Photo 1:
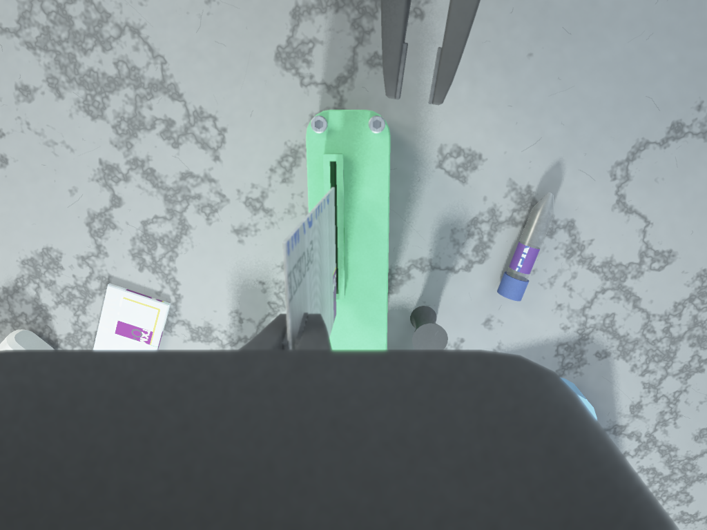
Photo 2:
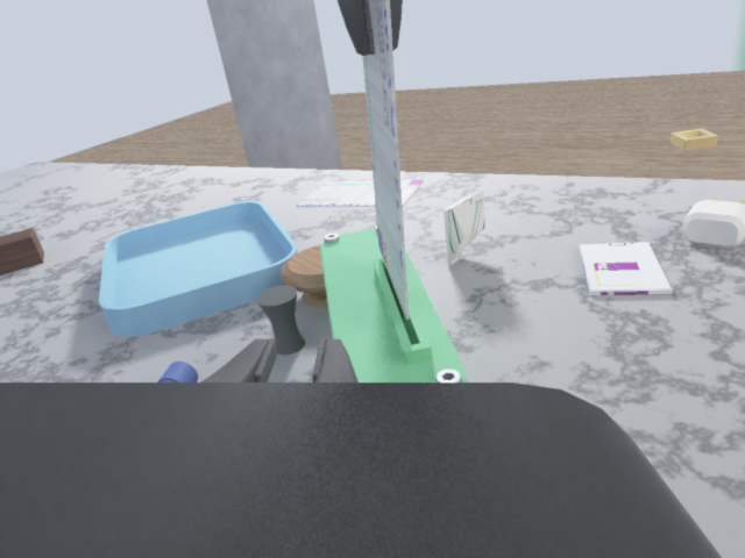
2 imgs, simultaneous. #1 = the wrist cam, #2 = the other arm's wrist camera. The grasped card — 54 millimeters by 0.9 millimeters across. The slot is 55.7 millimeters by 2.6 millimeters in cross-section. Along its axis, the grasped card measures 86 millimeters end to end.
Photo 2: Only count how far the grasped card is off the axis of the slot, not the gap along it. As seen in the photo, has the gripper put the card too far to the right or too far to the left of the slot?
It has put it too far to the left.

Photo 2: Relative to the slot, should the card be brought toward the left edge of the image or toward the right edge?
It should be brought toward the right edge.

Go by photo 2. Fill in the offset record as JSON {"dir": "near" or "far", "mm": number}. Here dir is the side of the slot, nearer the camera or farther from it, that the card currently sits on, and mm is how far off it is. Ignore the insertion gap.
{"dir": "far", "mm": 9.1}

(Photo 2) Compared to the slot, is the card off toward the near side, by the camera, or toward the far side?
Toward the far side, 9.1 mm.

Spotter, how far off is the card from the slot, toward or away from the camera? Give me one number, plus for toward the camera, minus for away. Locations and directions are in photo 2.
-9.1 mm

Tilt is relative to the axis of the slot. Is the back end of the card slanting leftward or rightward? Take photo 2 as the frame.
It slants rightward.
